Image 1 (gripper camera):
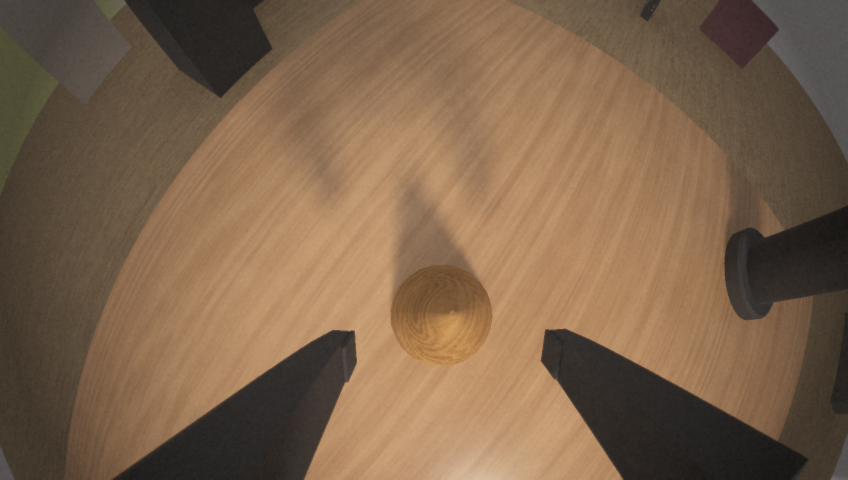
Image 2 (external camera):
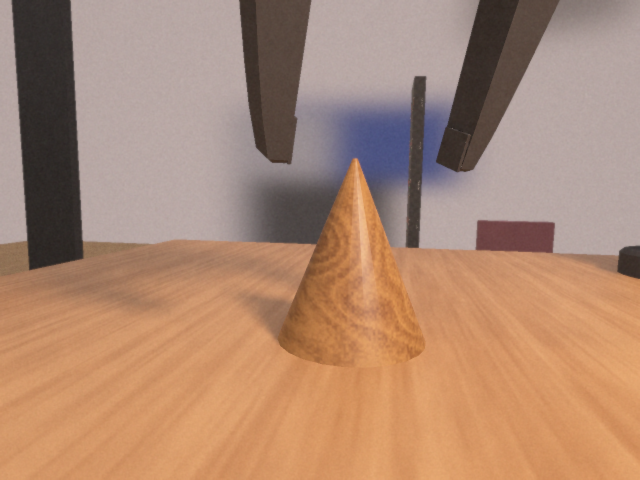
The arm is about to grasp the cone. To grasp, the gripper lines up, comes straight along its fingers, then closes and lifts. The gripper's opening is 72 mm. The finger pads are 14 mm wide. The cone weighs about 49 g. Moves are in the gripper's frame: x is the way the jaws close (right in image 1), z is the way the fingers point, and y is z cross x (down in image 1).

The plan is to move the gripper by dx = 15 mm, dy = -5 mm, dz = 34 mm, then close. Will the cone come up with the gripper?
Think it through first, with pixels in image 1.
Open fingertips: (401, 308) and (547, 306)
Their height above the table: 43 mm
Way in: clear.
The fingers overlap it by 31 mm from their tips.
Width at the pads: 29 mm
Once gripped, the pads press on it about 25° from head-on.
Weight: about 49 g
Center of mass: (443, 314)
The pads can hold that.
Answer: Yes.
